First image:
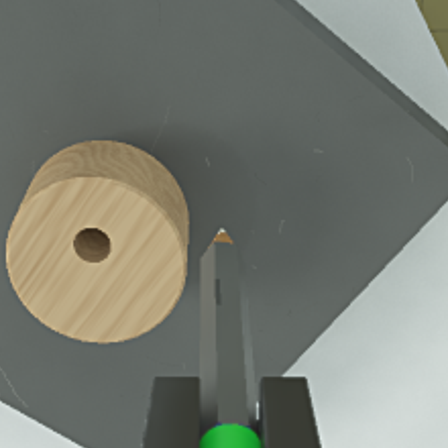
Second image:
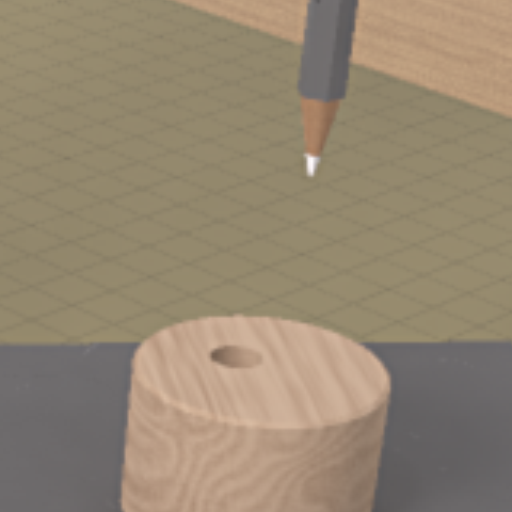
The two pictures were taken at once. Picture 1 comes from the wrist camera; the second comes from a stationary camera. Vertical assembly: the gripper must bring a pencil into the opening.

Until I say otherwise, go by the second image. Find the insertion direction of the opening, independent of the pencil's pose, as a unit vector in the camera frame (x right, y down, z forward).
[-0.05, 0.82, 0.57]

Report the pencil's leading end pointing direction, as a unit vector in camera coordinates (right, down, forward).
[-0.05, 0.82, 0.57]

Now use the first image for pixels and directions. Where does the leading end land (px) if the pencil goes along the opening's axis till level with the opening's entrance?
(221,192)

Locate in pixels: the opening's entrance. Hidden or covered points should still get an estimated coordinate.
(92,245)

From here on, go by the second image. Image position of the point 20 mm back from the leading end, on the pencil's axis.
(323,79)

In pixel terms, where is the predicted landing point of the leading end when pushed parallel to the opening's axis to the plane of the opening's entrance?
(296,288)

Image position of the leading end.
(311,173)

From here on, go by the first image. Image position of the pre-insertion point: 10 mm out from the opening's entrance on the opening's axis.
(88,260)

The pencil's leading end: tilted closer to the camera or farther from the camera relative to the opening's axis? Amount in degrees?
0°

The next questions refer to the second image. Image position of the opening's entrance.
(236,357)

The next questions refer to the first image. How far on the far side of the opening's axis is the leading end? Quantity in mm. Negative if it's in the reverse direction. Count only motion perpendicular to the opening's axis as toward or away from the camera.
-21

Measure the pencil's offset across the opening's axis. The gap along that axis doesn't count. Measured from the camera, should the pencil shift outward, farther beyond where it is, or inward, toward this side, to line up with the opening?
Outward

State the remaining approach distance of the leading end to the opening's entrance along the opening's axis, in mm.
26 mm

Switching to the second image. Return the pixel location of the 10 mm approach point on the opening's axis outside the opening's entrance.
(241,311)

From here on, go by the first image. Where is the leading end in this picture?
(221,230)
